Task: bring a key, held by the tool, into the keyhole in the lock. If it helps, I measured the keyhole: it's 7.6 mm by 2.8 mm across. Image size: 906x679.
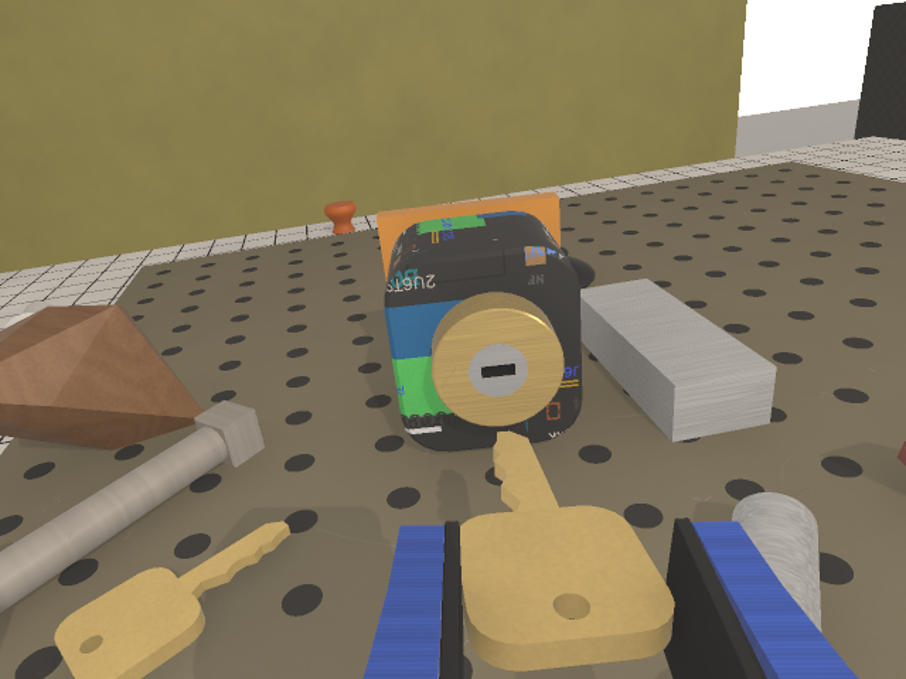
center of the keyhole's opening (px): (498,370)
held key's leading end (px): (503,438)
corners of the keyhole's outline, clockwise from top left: (480,367), (514,363), (515,374), (481,378)
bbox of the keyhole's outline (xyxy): [480, 363, 515, 378]
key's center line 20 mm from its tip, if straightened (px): (518,515)
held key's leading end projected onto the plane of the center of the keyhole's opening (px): (486,353)

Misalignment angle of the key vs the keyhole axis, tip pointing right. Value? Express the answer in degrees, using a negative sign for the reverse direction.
-5

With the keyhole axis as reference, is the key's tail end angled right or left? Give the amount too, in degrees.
5° right

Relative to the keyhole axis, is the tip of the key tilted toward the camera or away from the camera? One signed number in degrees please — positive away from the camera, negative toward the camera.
+4

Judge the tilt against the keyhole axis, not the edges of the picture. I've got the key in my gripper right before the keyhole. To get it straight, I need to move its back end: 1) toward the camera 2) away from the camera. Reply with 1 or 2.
2

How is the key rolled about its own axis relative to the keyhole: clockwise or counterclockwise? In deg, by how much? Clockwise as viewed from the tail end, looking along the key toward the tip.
4° clockwise

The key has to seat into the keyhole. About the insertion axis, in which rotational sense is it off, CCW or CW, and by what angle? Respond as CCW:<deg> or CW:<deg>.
CW:4

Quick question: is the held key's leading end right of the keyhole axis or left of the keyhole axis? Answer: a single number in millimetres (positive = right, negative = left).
-1.8

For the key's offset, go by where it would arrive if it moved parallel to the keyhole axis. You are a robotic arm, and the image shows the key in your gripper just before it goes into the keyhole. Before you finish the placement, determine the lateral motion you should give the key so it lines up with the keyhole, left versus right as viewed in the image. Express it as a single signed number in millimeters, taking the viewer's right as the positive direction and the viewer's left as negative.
+1.8 mm

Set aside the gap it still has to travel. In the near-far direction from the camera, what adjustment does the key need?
Move it farther from the camera.

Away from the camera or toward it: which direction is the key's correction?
Away from the camera.
